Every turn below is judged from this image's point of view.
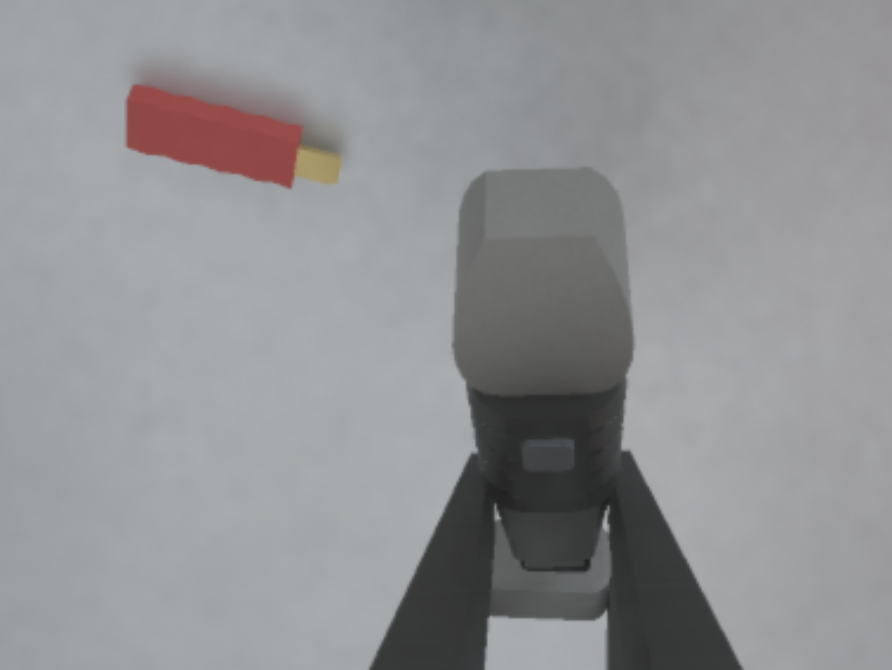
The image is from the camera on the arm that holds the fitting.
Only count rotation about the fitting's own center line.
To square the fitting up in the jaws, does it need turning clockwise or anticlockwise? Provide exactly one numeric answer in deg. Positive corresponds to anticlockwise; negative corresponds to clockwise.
0.0
